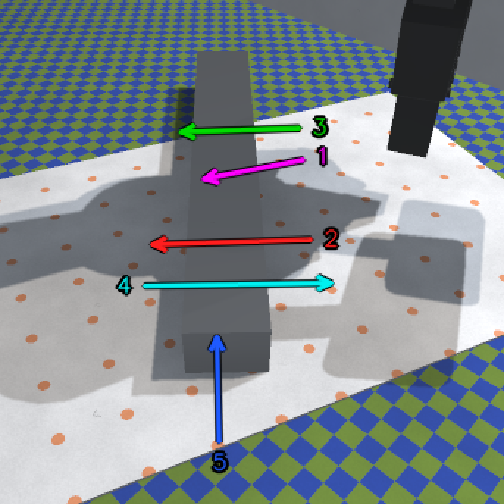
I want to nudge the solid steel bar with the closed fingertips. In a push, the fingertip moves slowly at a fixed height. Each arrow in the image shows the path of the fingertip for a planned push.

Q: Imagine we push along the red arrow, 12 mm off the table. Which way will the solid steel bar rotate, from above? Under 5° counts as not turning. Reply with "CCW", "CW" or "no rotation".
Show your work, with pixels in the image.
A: The push goes from (310, 239) to (153, 244).
In the image, it goes mostly left.
The center of mass is at (224, 171).
The push's line passes below the center of mass.
Pushing left, below the center of mass, turns it clockwise.
Answer: CW
